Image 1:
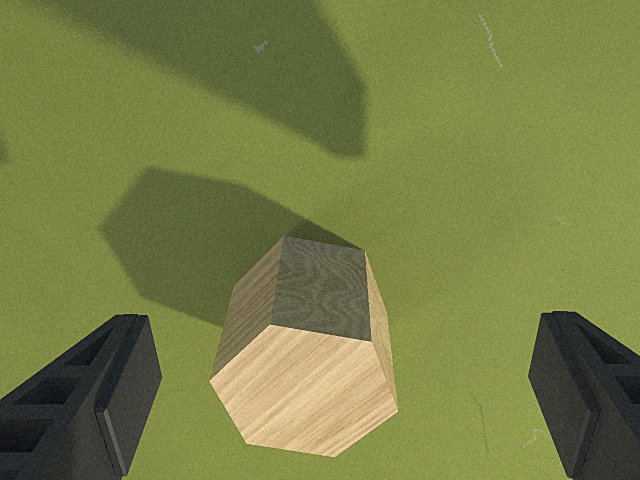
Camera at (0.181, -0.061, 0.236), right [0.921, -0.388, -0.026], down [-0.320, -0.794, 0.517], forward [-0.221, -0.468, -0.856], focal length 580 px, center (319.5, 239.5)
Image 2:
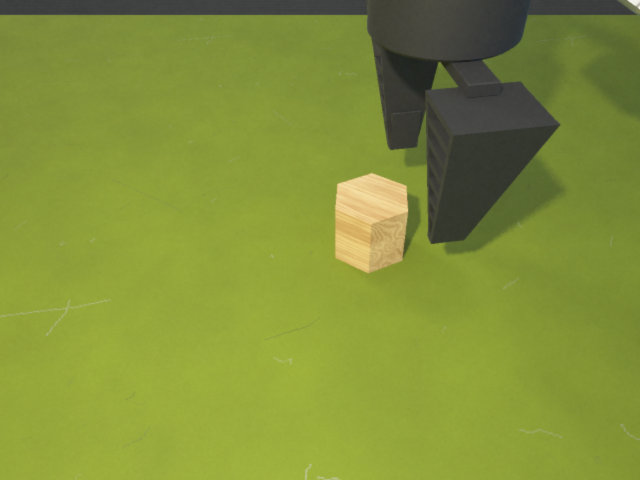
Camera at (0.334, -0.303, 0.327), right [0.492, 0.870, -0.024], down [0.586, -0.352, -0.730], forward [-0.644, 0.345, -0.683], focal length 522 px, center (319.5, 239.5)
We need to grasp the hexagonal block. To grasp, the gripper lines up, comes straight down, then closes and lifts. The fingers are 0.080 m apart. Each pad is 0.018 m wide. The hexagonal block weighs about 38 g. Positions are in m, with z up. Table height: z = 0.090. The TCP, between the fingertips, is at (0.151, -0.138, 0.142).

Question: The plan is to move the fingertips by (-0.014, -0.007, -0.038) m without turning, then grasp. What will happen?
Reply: It's held firmly, and lifts cleanly.

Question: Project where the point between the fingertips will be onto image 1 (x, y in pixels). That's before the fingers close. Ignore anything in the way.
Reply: (305, 285)

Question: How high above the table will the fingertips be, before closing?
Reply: 0.014 m

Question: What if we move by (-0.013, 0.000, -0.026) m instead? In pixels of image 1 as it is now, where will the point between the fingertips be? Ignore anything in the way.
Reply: (293, 290)
